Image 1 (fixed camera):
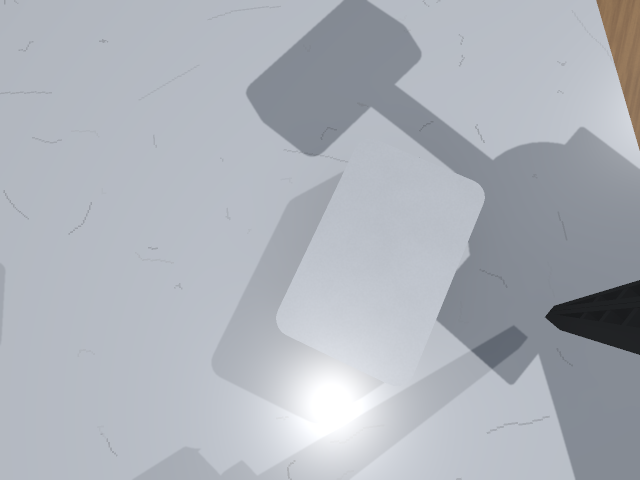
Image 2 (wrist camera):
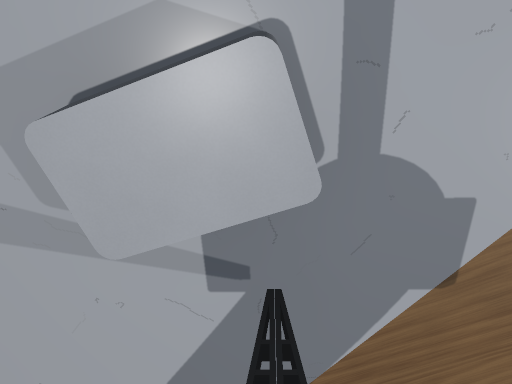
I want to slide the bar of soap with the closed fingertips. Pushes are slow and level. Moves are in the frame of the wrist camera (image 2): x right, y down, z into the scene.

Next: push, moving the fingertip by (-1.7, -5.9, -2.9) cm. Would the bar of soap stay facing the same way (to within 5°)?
No

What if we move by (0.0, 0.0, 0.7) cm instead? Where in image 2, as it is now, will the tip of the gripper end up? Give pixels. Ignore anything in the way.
(273, 291)

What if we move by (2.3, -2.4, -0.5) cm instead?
(332, 238)
